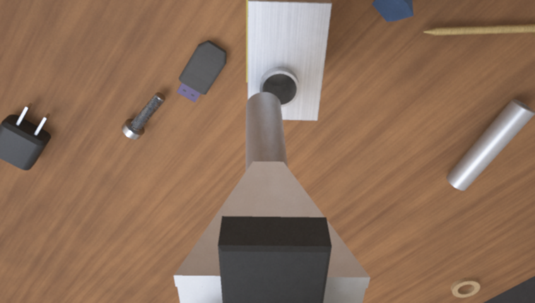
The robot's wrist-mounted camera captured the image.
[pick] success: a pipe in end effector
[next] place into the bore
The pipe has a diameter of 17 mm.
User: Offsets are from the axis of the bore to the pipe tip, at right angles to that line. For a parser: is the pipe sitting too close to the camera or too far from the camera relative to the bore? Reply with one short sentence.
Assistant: It is too far from the camera.
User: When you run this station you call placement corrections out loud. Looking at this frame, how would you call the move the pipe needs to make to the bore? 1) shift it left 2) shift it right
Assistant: 2
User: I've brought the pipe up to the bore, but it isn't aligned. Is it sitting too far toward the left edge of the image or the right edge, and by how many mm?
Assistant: The left edge, 8.2 mm
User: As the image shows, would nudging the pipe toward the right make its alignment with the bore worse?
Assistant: No
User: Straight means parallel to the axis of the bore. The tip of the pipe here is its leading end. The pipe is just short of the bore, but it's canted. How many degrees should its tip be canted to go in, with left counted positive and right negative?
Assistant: -2°
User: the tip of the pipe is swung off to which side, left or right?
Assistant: left
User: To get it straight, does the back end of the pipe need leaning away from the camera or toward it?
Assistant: Toward the camera
